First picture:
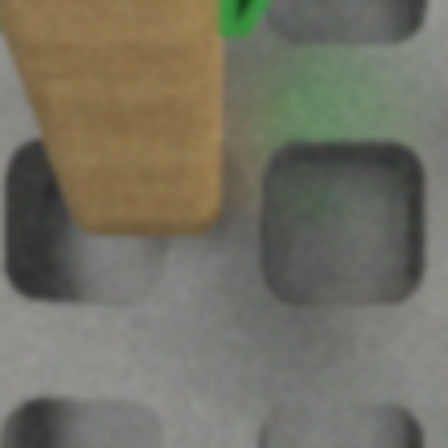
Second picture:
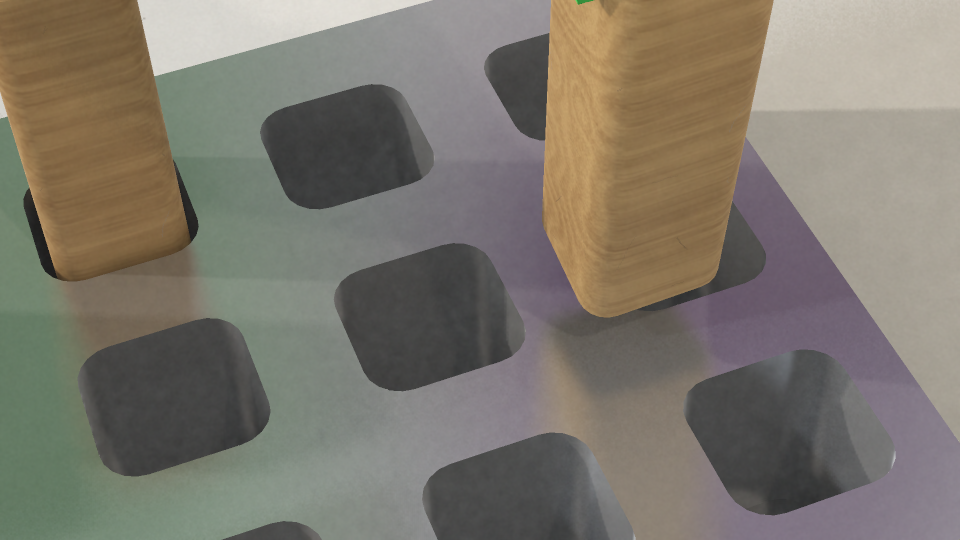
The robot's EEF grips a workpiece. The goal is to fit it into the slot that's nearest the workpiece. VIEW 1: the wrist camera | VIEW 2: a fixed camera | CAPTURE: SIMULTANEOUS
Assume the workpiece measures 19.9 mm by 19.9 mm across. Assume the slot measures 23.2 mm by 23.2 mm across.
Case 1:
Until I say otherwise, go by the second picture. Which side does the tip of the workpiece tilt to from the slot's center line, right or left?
Left
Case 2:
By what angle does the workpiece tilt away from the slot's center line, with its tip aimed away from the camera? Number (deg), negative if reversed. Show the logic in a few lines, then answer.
If it were straight, the workpiece would be seen about 43° from end-on
It's seen about 31° from end-on
Its back end leans 43 - 31 = 12° towards the camera, so its tip points away from the camera
So: 12
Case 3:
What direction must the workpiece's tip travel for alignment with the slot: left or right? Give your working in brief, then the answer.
Tip at [629, 244], slot at [669, 239]
Gap along the axis ≈ 9.9 mm
Pushed straight in, it lands at [627, 292]
Its miss has a component of 39.5 px left
Scale that way ≈ 7.14 px/mm
Offset = 39.5 / 7.14 = 5.5 mm
So: Right
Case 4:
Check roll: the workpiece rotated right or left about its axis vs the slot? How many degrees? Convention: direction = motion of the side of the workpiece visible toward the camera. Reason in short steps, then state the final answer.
Across its tip, its midline runs from [567, 265] to [689, 223]
Matched to the slot, that would run from [567, 265] to [689, 223]
So it's rolled about 0°
So: 0°
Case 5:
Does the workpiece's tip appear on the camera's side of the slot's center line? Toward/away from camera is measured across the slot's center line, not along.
Yes
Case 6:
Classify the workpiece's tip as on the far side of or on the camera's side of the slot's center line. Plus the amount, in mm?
Camera's side, 10.5 mm
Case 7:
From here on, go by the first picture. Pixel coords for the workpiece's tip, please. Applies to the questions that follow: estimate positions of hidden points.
[146, 165]
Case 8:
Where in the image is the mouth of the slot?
[85, 220]
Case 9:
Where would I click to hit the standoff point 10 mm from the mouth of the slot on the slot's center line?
[75, 216]
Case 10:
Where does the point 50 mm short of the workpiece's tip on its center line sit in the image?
[123, 28]
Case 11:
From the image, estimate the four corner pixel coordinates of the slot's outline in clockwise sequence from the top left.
[5, 137], [168, 138], [165, 303], [2, 301]
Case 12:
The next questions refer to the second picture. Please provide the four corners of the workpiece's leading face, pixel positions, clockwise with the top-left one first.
[542, 212], [662, 172], [717, 277], [593, 320]
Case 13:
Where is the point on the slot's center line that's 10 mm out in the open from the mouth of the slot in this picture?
[672, 190]
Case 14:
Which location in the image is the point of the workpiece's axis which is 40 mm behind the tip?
[650, 67]
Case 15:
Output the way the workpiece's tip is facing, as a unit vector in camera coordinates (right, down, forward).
[0.01, 0.50, 0.86]
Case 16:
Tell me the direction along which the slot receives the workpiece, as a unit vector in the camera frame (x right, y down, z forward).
[0.04, 0.67, 0.74]
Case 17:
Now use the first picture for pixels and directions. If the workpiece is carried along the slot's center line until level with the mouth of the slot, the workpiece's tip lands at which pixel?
[153, 171]
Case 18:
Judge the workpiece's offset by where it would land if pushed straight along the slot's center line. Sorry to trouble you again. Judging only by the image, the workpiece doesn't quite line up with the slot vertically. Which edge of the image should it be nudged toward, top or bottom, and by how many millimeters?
Bottom, 6.8 mm
